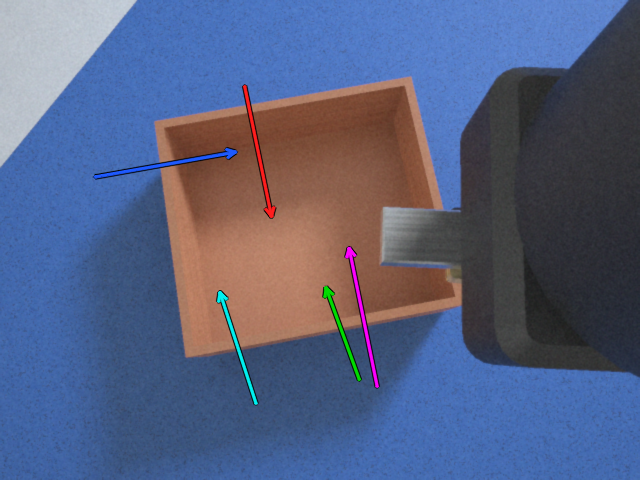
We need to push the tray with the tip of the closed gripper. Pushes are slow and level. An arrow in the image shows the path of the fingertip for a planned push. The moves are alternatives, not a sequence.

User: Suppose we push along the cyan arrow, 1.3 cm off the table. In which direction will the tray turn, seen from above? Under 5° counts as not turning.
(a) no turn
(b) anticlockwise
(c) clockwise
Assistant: c

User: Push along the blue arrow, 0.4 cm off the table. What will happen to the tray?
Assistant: It slides, and turns clockwise by about 25° (seen from above).
